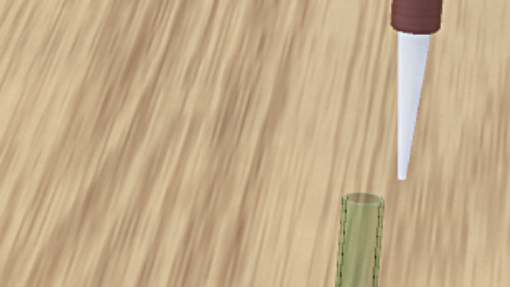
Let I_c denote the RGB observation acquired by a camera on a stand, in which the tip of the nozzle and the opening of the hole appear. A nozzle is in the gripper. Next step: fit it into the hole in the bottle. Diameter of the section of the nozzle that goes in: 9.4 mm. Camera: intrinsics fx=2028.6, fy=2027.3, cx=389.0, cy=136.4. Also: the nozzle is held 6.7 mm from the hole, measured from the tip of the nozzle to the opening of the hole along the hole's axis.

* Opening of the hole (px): [363, 198]
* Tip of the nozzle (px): [402, 178]
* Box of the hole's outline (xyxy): [346, 193, 380, 203]
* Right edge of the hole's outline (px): [380, 199]
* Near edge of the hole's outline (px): [362, 203]
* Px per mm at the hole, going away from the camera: 1.0
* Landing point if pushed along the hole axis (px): [400, 200]
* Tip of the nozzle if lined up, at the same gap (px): [365, 176]

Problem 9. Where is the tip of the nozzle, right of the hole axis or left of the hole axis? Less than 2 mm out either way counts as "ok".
Right

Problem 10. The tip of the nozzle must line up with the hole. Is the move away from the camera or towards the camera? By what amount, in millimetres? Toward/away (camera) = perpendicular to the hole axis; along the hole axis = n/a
Towards, 1 mm

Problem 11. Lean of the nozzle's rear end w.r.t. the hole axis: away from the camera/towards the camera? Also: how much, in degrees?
0.0°
